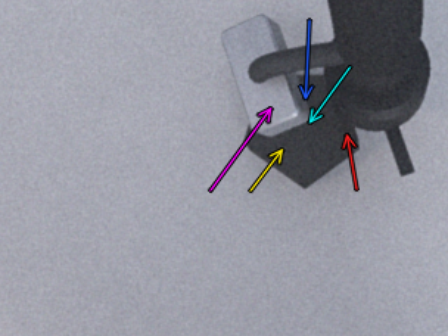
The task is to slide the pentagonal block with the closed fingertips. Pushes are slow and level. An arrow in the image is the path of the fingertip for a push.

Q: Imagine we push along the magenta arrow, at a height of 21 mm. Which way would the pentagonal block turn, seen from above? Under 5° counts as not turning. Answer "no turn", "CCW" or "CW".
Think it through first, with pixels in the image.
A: The push goes from [210, 190] to [270, 108].
In the image, it goes mostly up.
The center of mass is at [302, 127].
The push's line passes left of the center of mass.
Pushing up, left of the center of mass, turns it clockwise.
Answer: CW
